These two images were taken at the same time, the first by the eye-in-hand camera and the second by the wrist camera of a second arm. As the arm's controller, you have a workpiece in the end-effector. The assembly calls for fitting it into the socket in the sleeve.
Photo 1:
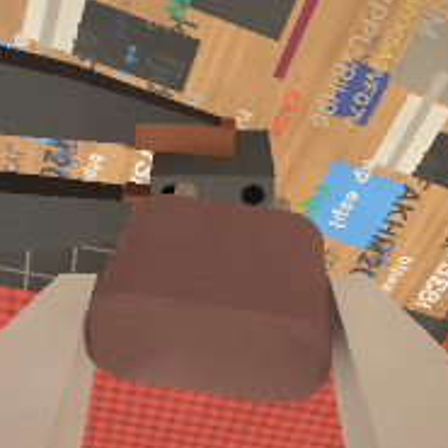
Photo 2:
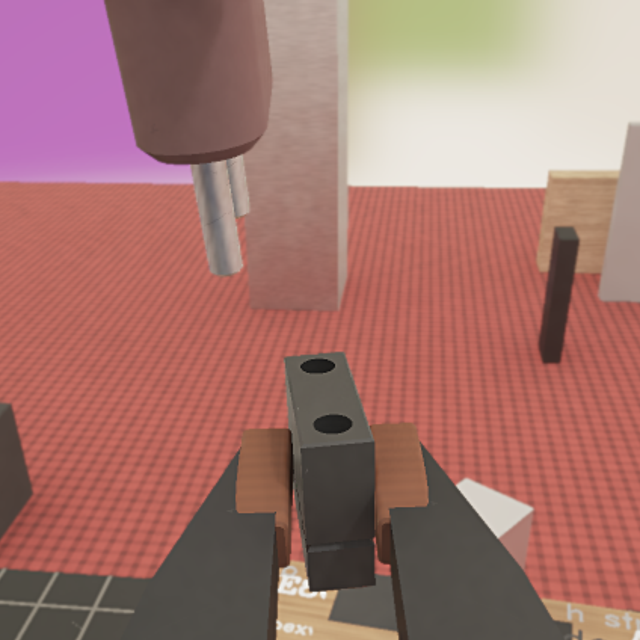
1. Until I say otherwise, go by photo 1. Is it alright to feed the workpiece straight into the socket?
Not yet. Swing the workpiece's rear end 6° right and 4° away from the camera, pivoting on its tip. Roll it 6° counterclockwise, as seen from its rear end. Shift the workpiece 4.4 mm left and 11.6 mm away from the camera. Then push it straight in.
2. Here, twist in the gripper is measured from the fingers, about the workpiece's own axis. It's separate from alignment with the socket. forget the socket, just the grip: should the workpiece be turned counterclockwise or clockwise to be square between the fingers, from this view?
counterclockwise
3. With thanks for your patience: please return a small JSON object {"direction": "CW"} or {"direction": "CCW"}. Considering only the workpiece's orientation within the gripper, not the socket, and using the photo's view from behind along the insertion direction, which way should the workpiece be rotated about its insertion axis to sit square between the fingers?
{"direction": "CCW"}
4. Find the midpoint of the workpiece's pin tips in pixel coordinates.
(233, 198)
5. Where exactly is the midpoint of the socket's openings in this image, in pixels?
(212, 195)
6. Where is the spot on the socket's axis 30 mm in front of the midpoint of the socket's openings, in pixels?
(212, 267)
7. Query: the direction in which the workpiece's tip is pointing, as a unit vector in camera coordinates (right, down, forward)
[0.10, -0.52, 0.85]
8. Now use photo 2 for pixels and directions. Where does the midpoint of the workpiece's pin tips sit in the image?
(231, 240)
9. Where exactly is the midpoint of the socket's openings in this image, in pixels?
(324, 393)
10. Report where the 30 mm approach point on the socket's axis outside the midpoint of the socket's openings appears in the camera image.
(316, 190)
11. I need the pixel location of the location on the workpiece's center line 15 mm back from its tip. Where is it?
(213, 130)
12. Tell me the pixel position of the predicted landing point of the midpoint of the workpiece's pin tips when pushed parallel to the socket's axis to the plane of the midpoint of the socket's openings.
(246, 387)
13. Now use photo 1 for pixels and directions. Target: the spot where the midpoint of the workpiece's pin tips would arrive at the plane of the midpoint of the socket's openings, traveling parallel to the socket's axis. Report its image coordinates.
(230, 149)
